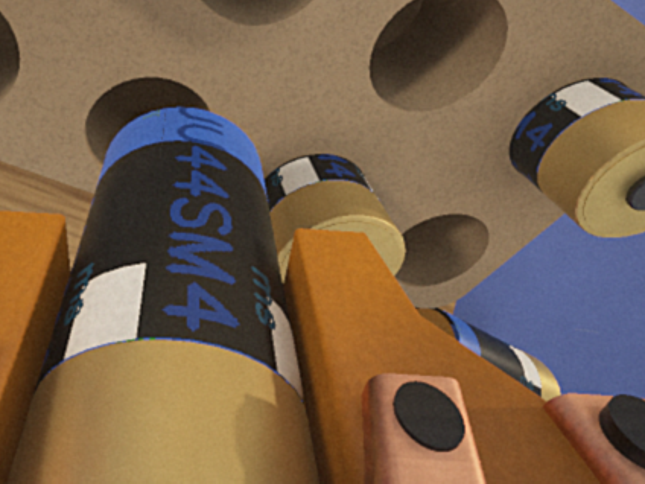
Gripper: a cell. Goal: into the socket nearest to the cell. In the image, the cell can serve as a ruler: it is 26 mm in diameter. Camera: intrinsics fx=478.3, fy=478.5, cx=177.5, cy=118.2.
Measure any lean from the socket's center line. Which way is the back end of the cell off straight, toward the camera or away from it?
Toward the camera, by 2°.
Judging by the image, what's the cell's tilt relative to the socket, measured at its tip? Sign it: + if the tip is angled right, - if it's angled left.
6°
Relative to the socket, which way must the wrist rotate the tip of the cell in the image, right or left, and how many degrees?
Left, 6 degrees
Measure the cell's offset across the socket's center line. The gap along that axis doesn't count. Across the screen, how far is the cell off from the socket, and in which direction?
5.3 mm to the right
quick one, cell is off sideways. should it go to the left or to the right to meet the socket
to the left
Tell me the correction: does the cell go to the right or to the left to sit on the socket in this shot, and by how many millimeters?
To the left, 5.3 millimeters
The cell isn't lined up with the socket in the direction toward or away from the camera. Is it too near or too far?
Too near
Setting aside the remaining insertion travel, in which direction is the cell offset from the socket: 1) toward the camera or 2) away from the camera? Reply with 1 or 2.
1
